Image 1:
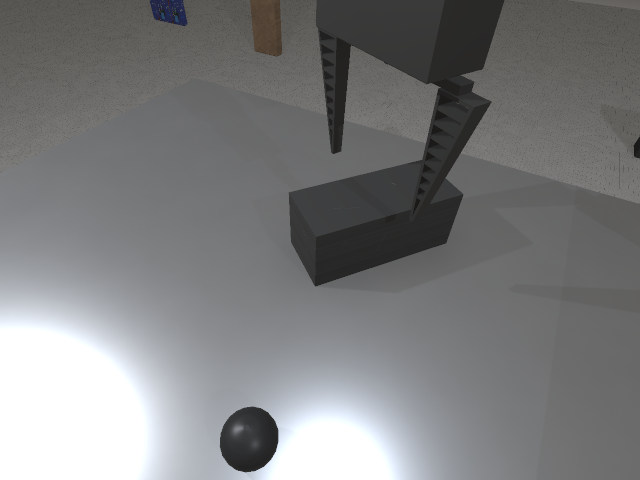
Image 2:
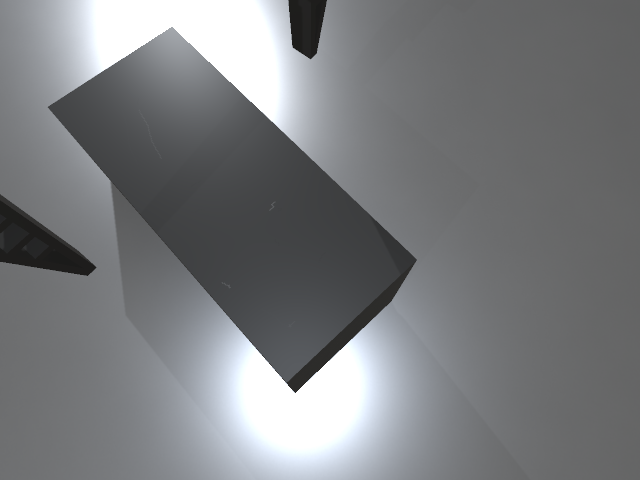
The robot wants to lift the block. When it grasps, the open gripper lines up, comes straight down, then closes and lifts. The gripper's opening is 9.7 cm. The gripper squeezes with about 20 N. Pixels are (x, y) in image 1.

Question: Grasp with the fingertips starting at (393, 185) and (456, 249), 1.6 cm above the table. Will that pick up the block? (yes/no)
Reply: yes
